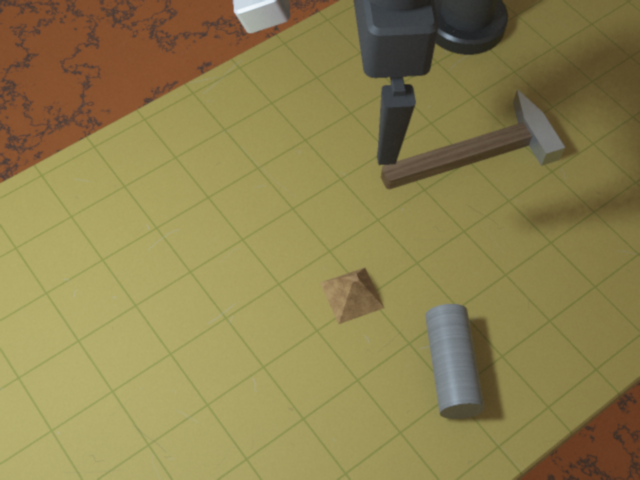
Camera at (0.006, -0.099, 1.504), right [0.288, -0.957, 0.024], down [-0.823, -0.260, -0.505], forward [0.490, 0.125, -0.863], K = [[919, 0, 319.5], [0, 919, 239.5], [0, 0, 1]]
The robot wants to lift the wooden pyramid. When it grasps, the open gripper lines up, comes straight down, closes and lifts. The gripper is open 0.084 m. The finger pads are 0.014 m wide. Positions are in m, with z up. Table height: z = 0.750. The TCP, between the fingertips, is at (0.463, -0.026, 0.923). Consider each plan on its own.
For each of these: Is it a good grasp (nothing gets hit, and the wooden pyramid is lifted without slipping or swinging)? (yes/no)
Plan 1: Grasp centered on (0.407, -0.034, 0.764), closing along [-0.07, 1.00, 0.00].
no
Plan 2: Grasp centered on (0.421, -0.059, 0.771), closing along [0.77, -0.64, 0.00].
no
